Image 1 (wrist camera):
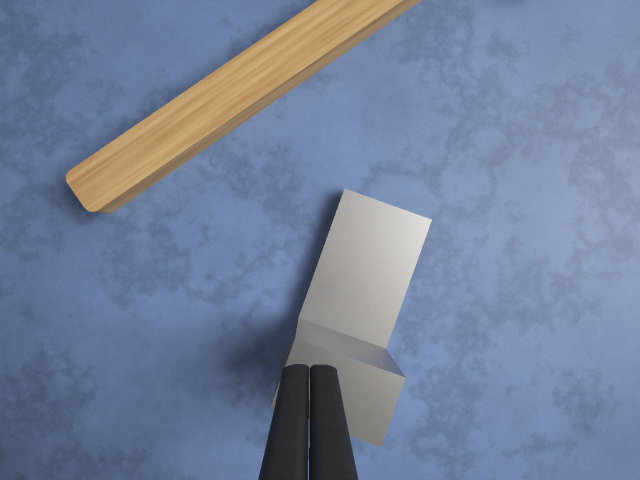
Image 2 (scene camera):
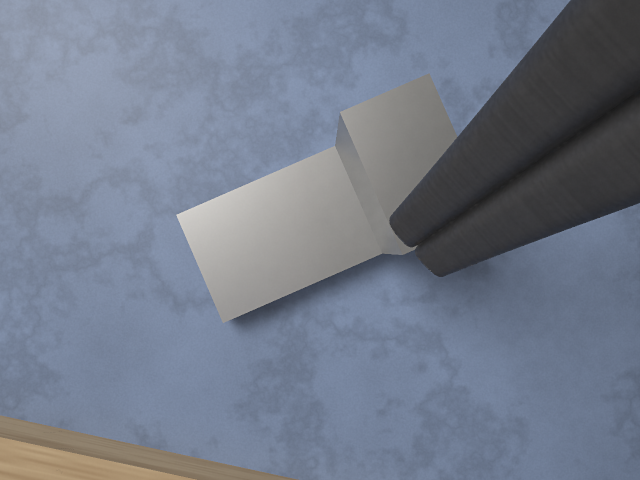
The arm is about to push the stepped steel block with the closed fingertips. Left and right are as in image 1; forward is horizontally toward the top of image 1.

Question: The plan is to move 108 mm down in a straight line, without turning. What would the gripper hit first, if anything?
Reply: The stepped steel block
